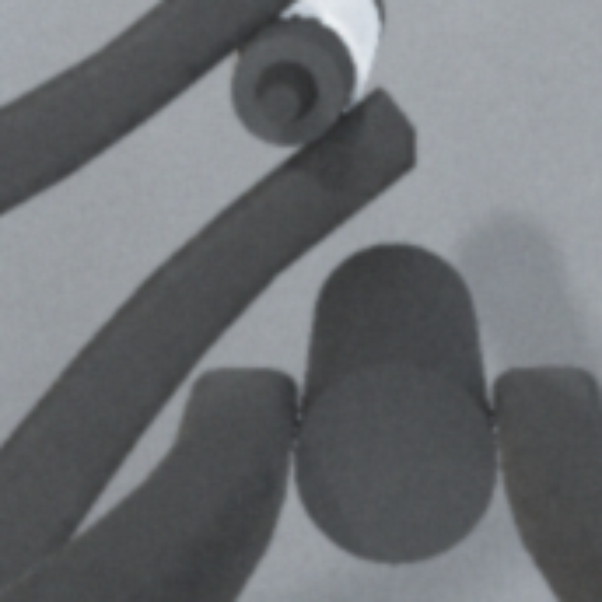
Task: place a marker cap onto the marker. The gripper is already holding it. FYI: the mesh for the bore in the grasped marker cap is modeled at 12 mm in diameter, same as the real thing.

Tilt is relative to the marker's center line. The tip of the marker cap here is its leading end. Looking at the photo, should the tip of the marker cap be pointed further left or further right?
It should be pointed further right.

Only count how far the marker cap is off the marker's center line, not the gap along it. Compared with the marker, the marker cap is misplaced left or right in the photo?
Right

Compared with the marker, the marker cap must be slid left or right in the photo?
Left

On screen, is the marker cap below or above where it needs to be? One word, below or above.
below

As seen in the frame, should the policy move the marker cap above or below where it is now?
Above

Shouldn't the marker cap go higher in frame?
Yes
